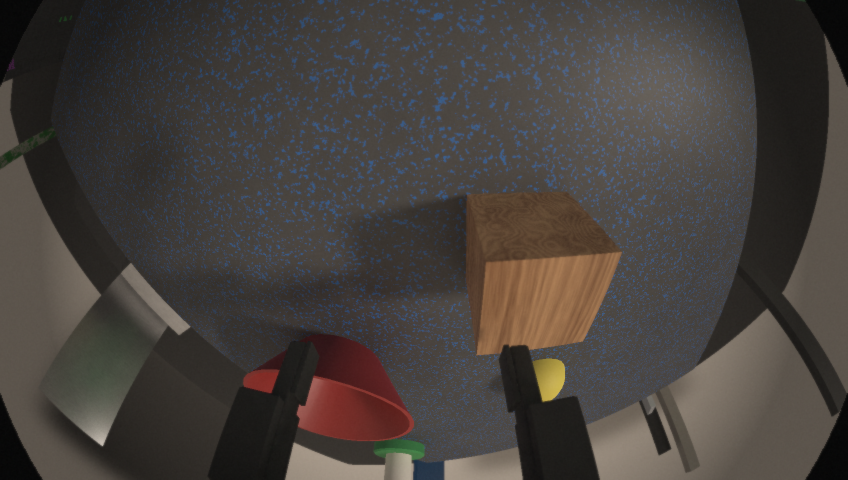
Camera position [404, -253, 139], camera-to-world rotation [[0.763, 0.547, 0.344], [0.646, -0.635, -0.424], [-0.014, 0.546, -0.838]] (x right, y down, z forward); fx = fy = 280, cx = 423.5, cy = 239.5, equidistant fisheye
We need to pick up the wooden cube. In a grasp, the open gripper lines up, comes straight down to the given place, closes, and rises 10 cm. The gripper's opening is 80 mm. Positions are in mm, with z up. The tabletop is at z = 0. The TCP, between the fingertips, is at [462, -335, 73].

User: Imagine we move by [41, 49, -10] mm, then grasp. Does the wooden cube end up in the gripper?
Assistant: No.
